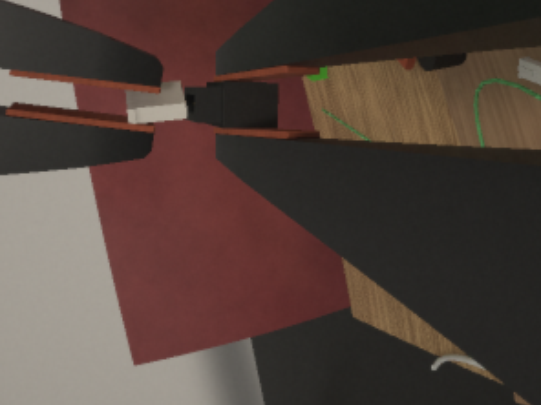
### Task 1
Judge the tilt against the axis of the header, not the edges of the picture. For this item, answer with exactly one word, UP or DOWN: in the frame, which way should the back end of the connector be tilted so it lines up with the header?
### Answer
UP
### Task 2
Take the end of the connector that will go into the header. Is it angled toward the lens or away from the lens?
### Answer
Toward the lens
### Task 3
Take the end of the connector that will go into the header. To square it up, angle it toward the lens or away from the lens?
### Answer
Away from the lens
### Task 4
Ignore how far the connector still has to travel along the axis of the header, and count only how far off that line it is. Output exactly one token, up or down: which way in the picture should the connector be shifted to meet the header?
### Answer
down
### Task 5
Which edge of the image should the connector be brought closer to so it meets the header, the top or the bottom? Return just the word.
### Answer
bottom
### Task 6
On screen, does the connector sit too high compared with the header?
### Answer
Yes
